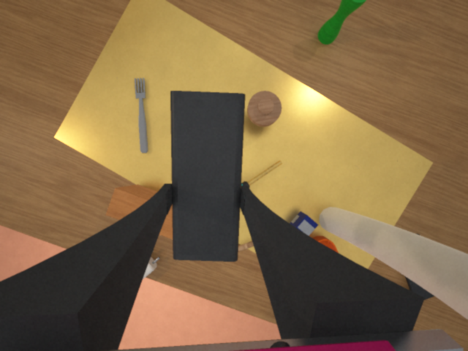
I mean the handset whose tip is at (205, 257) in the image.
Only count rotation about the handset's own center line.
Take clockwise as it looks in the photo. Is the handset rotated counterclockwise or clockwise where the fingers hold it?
Clockwise
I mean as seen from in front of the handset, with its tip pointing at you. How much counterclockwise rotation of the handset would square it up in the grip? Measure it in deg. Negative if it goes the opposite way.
-6
